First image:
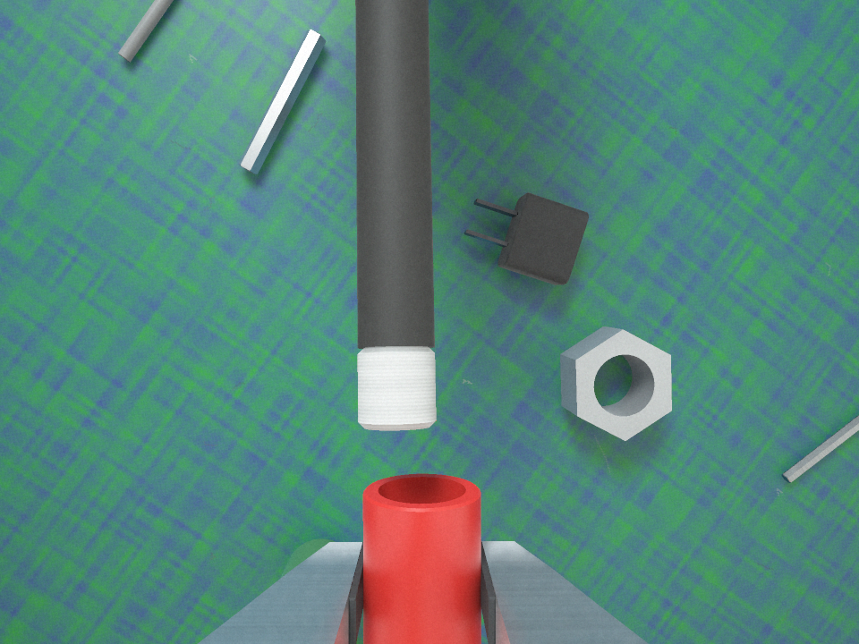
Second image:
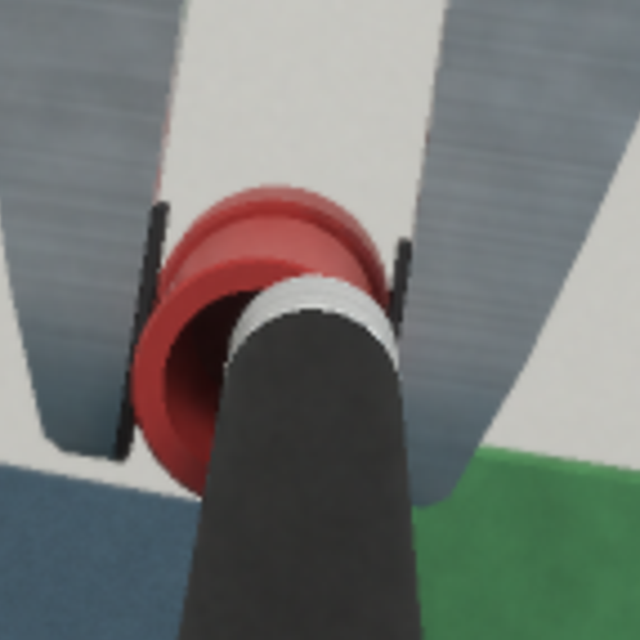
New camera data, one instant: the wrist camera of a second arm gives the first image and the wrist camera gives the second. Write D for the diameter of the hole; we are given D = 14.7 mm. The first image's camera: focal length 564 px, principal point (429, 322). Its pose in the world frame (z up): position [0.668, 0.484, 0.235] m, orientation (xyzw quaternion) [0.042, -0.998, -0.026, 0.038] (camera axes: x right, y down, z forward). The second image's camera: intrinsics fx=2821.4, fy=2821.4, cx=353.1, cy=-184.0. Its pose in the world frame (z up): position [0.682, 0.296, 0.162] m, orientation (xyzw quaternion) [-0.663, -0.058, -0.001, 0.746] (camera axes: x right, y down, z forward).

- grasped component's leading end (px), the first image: (397, 427)
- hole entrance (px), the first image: (422, 489)
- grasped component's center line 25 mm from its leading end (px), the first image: (395, 272)
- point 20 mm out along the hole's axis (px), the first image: (421, 369)
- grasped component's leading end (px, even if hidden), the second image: (313, 356)
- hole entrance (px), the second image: (257, 384)
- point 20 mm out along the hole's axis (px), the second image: (248, 422)
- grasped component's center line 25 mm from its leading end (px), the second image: (309, 443)
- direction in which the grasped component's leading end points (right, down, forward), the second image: [0.00, -0.03, 1.00]
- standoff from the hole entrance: 11.2 mm
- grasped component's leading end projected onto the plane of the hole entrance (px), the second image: (315, 338)
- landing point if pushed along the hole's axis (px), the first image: (397, 497)

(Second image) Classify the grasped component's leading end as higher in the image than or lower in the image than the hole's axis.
higher

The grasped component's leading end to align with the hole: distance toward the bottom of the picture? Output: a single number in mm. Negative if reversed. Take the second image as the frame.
+3.5

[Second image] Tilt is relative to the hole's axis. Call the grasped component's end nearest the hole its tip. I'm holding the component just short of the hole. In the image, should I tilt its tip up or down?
Down

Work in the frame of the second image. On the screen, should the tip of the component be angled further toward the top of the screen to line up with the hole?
No

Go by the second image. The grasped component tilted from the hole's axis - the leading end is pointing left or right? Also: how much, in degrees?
0°

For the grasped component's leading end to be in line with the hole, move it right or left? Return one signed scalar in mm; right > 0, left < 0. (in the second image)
-4.5
